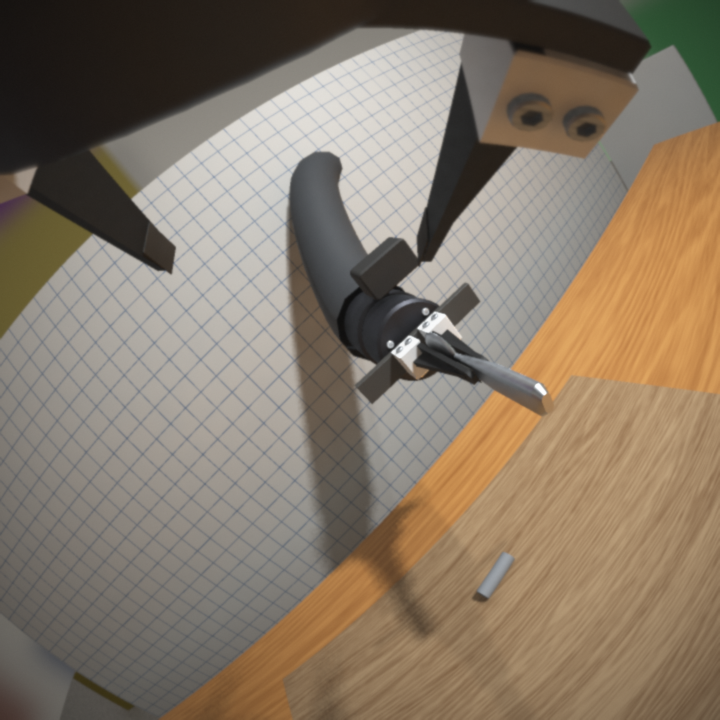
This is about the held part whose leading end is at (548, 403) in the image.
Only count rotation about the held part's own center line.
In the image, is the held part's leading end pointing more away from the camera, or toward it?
Toward
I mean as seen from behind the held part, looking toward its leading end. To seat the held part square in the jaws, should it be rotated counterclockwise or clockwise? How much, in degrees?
7.5° clockwise
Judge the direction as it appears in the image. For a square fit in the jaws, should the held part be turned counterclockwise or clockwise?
Counterclockwise
